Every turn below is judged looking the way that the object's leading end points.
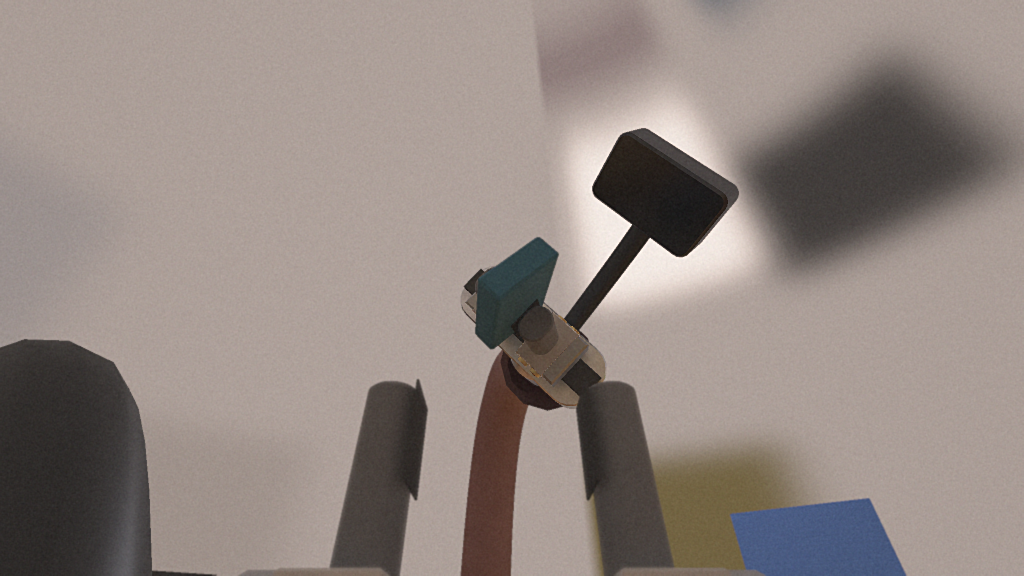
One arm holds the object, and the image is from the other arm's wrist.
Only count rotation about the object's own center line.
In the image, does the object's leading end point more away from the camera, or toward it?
toward
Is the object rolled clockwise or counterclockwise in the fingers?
counterclockwise
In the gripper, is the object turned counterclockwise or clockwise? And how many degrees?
counterclockwise, 2°
